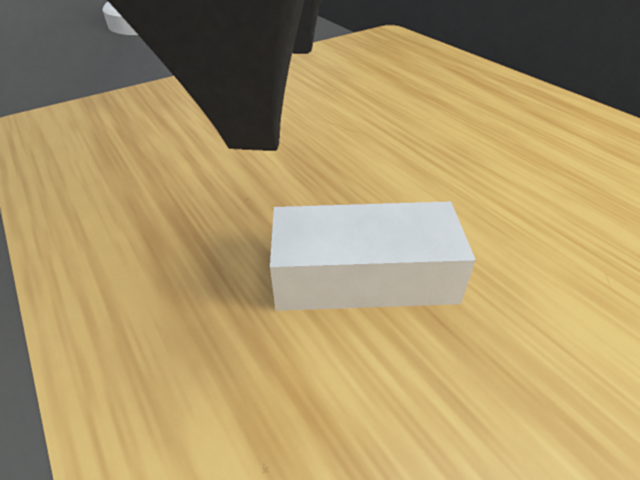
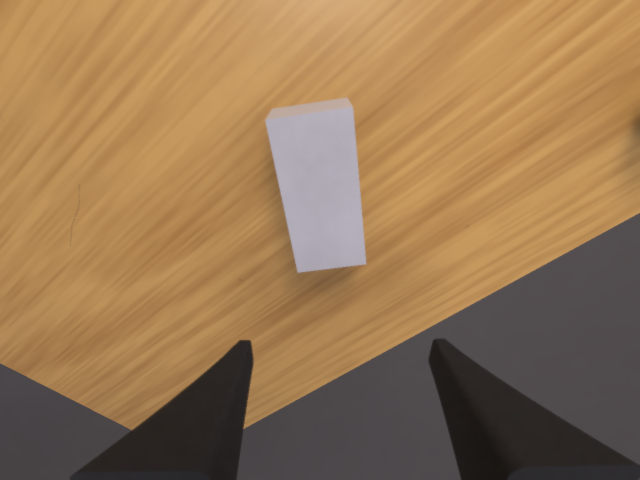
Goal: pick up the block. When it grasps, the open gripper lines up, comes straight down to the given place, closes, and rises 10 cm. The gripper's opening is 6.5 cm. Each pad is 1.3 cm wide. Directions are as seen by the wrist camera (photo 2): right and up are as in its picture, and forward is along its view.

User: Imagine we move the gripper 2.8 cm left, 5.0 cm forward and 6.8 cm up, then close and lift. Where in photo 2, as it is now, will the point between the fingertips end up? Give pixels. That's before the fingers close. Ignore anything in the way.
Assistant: (280, 186)

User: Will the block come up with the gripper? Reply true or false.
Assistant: false

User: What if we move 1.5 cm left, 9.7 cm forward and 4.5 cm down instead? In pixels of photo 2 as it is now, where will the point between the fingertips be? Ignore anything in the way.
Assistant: (309, 371)

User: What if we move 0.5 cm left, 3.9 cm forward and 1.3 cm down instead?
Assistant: (326, 350)

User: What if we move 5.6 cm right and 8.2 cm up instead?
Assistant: (495, 126)

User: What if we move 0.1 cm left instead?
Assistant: (339, 350)

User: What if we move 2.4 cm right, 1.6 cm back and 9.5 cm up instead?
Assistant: (419, 67)

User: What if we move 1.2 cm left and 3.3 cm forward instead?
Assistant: (310, 327)

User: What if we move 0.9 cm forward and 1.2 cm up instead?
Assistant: (340, 312)

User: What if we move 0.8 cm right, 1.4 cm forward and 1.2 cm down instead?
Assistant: (359, 369)
